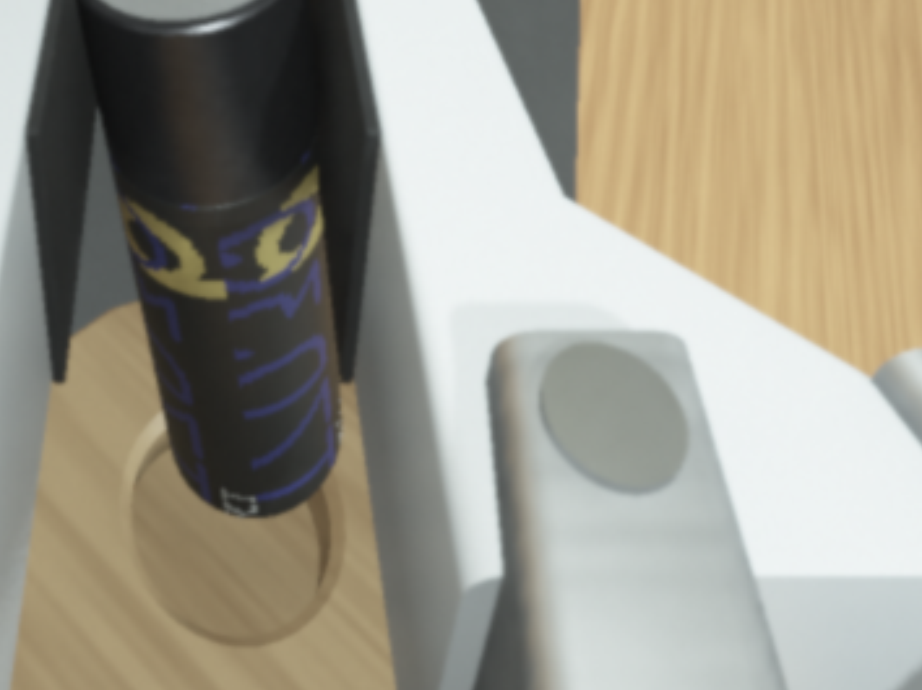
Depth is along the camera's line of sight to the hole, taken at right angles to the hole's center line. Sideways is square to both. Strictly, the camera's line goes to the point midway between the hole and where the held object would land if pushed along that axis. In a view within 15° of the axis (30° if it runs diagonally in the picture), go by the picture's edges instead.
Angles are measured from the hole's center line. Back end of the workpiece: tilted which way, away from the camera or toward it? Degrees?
Toward the camera, 6°
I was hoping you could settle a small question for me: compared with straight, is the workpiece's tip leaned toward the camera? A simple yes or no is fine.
No
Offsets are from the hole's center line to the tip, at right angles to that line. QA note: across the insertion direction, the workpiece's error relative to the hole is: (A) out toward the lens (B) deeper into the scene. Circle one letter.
B
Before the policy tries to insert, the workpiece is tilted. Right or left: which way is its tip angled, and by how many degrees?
Right, 15 degrees
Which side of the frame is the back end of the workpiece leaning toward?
Left
